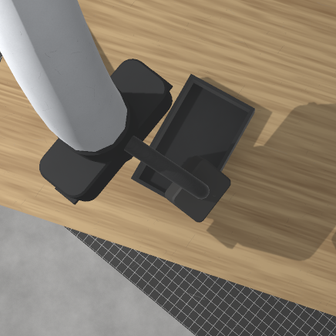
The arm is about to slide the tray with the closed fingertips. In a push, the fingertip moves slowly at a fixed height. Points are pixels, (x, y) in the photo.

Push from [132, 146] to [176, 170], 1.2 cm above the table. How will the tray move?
It slides, and turns counterclockwise by about 25° (seen from above).
